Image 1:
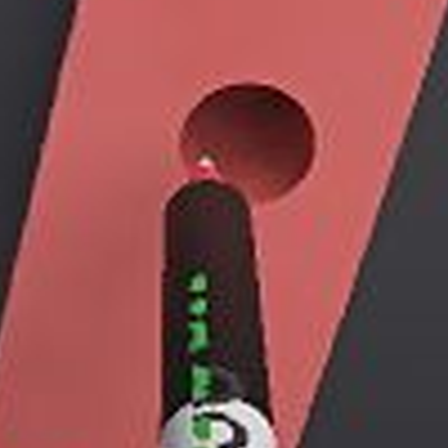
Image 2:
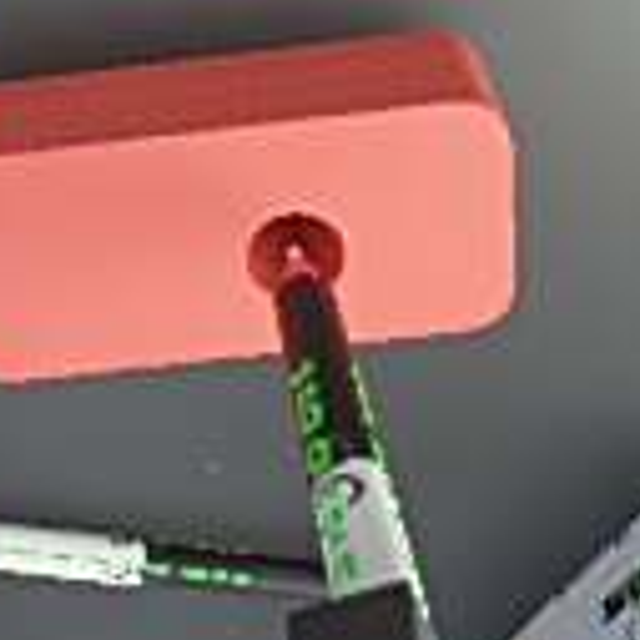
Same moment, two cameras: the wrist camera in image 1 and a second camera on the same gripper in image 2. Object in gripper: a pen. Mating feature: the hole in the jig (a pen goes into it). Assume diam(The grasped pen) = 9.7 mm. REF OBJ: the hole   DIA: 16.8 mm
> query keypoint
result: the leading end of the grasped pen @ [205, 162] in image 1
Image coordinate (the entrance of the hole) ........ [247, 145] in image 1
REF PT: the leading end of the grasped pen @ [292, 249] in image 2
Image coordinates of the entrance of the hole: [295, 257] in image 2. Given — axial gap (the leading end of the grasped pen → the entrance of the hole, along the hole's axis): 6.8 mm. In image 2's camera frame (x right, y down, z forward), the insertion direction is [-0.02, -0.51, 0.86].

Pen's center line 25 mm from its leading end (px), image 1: [209, 254]
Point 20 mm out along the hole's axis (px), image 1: [249, 224]
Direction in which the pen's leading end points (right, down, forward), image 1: [-0.03, -0.25, 0.97]
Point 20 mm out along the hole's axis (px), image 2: [300, 319]
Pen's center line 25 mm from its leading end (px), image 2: [312, 331]
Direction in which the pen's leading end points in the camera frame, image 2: [-0.10, -0.51, 0.85]
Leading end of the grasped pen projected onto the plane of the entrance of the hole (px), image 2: [290, 230]
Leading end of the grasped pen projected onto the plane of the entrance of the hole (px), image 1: [206, 137]

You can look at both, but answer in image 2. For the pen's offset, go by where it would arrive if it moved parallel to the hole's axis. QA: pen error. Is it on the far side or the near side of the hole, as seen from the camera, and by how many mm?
Near side, 5 mm

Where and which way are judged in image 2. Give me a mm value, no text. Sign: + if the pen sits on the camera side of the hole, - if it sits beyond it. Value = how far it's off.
5

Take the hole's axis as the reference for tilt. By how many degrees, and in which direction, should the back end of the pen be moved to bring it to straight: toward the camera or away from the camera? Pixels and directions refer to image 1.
4.2°, away from the camera
